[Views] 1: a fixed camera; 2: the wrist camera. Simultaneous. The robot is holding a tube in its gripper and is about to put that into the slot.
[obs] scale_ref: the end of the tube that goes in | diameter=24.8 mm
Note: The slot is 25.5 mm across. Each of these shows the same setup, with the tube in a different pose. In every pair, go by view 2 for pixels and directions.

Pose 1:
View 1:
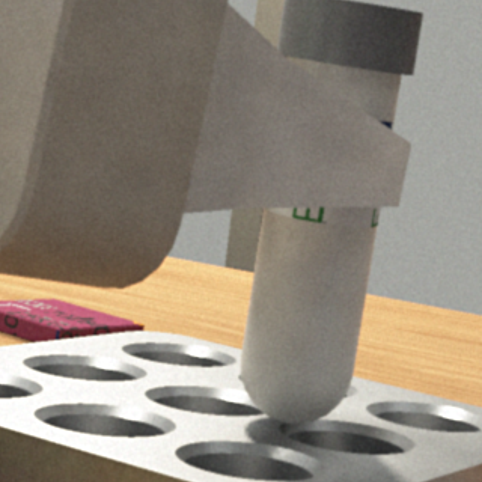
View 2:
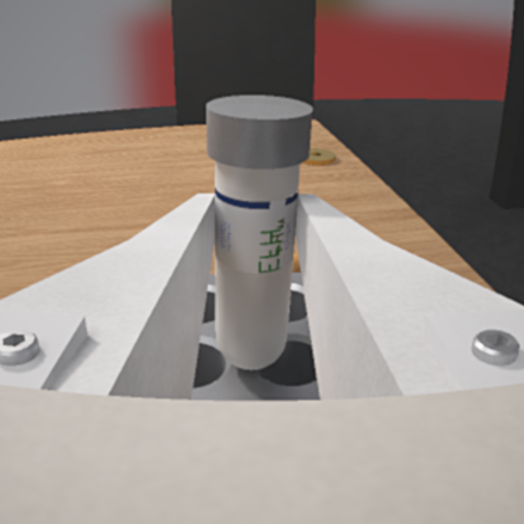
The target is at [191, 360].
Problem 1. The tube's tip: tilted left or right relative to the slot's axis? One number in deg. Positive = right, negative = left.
-2
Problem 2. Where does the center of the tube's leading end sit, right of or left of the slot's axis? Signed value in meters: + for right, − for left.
0.0216
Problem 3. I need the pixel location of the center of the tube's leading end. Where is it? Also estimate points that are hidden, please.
[250, 360]
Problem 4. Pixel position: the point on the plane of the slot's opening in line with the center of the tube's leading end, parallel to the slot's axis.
[250, 360]
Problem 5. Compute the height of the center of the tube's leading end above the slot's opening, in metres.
0.0002 m

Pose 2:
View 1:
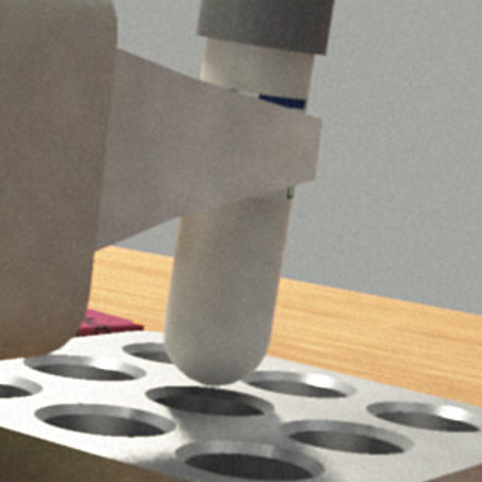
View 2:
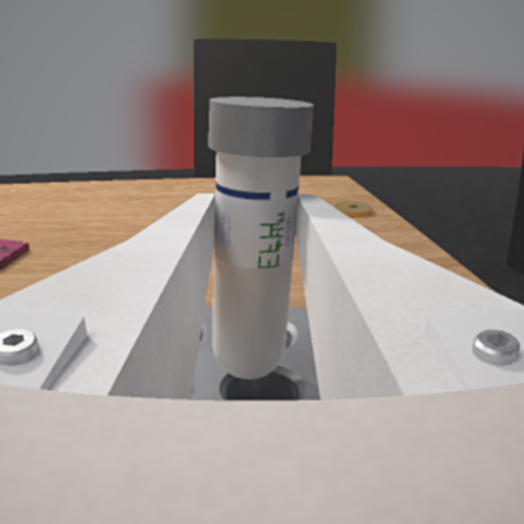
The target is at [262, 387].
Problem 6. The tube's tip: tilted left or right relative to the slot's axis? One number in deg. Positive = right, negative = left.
-2
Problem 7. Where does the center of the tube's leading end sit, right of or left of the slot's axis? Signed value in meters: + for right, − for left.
-0.0052
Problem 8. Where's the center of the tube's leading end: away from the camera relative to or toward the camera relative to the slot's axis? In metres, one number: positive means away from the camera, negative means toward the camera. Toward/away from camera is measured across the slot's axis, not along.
0.0064
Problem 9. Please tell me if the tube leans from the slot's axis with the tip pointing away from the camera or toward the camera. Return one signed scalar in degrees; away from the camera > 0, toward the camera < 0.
0
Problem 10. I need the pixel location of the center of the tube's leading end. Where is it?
[247, 371]
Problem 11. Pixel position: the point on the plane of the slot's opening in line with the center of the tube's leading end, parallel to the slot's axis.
[247, 376]
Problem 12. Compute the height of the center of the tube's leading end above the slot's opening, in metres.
0.0021 m
